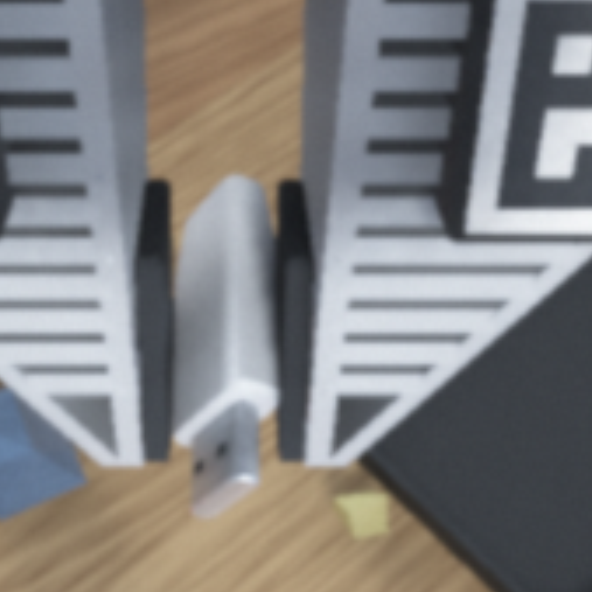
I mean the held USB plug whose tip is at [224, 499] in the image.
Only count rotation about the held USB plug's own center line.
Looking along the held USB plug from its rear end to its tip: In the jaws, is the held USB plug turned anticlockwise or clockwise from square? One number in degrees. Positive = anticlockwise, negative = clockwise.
+30
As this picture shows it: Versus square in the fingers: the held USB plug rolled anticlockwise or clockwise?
clockwise
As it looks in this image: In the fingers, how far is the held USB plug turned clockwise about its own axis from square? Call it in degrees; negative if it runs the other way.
+30
